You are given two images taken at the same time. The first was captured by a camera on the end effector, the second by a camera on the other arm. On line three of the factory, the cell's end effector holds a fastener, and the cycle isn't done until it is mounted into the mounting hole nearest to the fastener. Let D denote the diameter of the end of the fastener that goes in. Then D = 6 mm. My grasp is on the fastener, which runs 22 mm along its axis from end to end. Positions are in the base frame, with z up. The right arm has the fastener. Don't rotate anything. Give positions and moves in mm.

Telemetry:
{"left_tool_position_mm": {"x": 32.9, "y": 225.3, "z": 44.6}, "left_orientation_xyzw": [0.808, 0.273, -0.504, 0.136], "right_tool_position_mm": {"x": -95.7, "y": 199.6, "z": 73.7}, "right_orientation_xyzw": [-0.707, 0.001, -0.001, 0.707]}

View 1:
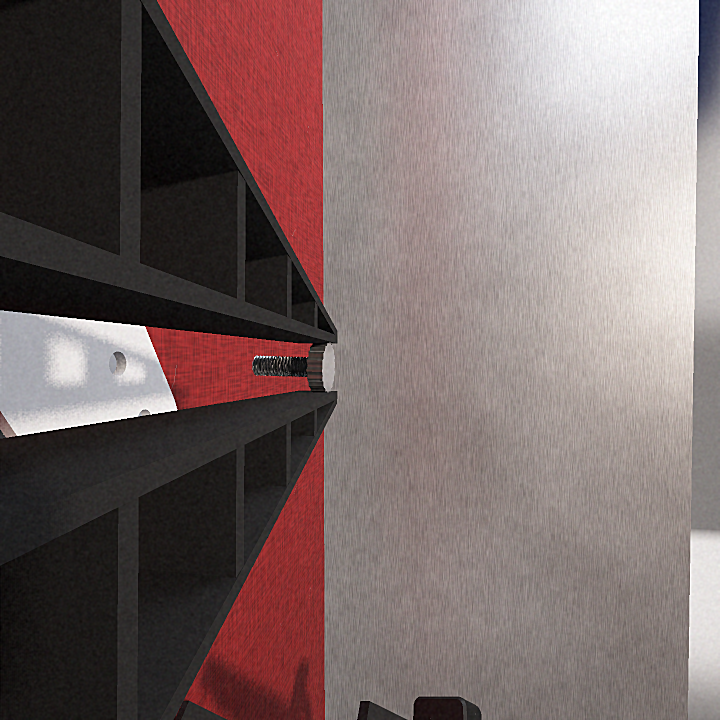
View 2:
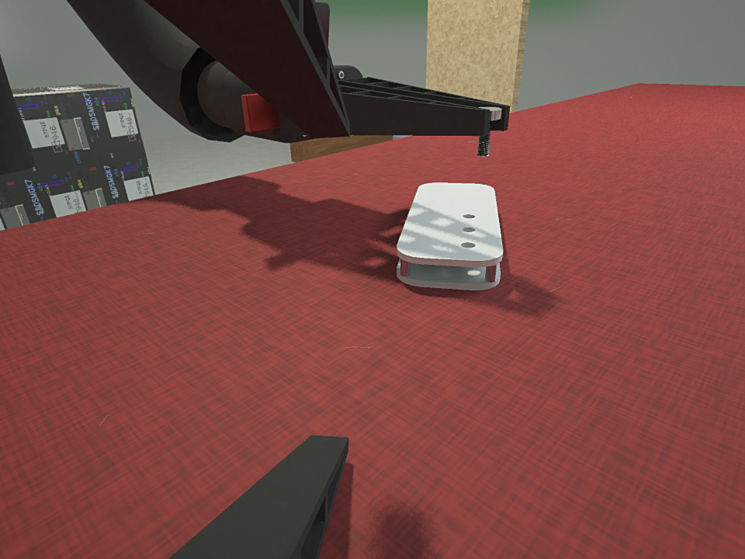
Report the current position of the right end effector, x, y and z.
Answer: {"x": -95.7, "y": 199.6, "z": 73.7}
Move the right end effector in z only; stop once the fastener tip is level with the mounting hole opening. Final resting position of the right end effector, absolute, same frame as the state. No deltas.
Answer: {"x": -95.7, "y": 199.6, "z": 32.9}
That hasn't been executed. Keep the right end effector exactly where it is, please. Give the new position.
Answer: {"x": -95.7, "y": 199.6, "z": 73.7}
